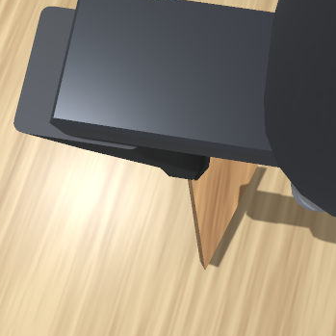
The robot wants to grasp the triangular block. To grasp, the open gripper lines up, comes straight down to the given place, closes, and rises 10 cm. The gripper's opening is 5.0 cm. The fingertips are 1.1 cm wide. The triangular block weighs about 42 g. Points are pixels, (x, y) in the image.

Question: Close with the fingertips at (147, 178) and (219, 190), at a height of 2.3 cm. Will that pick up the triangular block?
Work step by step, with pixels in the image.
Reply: Way in: a finger hits the triangular block at (225, 180).
Answer: No.
